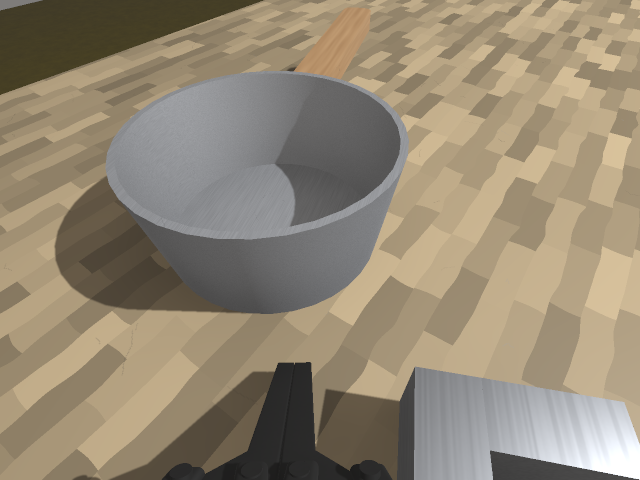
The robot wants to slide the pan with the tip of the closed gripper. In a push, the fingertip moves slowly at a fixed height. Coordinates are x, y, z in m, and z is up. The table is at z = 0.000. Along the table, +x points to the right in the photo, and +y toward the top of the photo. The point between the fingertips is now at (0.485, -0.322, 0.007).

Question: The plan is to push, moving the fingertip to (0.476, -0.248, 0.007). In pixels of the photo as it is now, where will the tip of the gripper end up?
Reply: (284, 241)

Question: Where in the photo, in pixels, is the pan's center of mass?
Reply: (277, 182)

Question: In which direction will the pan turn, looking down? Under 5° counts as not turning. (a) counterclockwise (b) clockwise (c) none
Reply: c
